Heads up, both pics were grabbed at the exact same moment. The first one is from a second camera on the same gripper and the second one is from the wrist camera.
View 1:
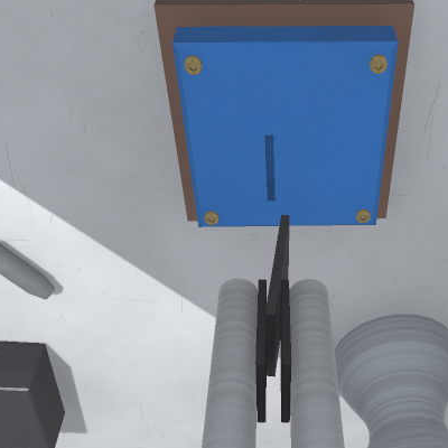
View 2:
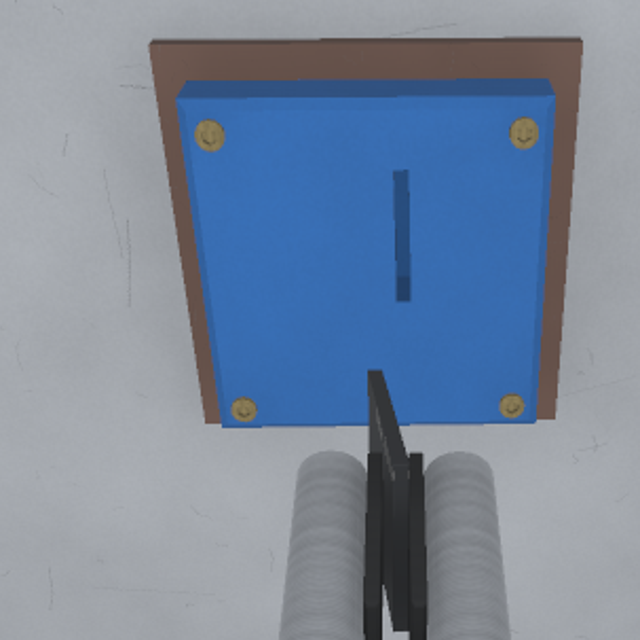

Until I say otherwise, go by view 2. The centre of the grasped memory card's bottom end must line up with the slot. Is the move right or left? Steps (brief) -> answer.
Leading end at (375, 446), slot at (402, 238)
Gap along the axis ≈ 57.4 mm
Pushed straight in, it lands at (381, 292)
Its miss has a component of 20.5 px left
Scale that way ≈ 5.32 px/mm
Offset = 20.5 / 5.32 = 3.9 mm
Answer: right
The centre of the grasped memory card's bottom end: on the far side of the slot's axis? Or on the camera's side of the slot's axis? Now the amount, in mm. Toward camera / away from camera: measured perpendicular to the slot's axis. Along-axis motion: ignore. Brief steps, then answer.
View 2: leading end at (375, 446), slot at (402, 238)
View 1: leading end at (285, 250), slot at (270, 169)
Let g be the gap along the axis, d the offset away from view 2's camera, and s the offset to the right in view 2
s ≈ -3.9 mm
In view 2 it looks 29.5 mm out along the axis: 0.34 g + 0.94 d + 0.02 s = 29.5
In view 1 it looks 20.1 mm out along the axis: 0.51 g - 0.86 d - 0.01 s = 20.1
Solving: g = 57.4 mm, d = 10.7 mm
Answer: far side, 10.7 mm
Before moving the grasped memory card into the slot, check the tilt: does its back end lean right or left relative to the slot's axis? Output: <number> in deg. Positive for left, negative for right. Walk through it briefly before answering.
Leading end at (375, 446)
30 mm back along its center line: (399, 544)
If it were straight, that would be at (371, 566)
The difference has a component of 27.4 px right
At about 7.87 px/mm, that's 27.4 / 7.87 = 3.5 mm
Its back end leans asin(3.5 / 30) = 7° that way, so its leading end points left
Answer: -7
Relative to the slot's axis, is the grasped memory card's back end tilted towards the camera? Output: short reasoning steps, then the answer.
Leading end at (375, 446)
30 mm back along its center line: (399, 544)
If it were straight, that would be at (371, 566)
The difference has a component of 20.6 px towards the camera
At about 6.37 px/mm, that's 20.6 / 6.37 = 3.2 mm
Its back end leans asin(3.2 / 30) = 6° that way, so its leading end points away from the camera
Answer: yes
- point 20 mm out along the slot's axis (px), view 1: (270, 203)
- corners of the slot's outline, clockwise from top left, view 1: (264, 135), (273, 135), (275, 201), (267, 201)
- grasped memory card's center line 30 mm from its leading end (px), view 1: (271, 340)
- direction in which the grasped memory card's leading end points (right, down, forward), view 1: [0.09, -0.80, 0.59]
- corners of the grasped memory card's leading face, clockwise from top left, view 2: (367, 369), (381, 369), (383, 517), (370, 517)
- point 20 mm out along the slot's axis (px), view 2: (402, 281)
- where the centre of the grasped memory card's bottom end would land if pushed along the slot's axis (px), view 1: (282, 140)
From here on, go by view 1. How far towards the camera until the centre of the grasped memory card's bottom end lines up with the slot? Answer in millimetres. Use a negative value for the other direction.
-10.4
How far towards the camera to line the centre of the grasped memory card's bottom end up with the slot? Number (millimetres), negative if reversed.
-10.4
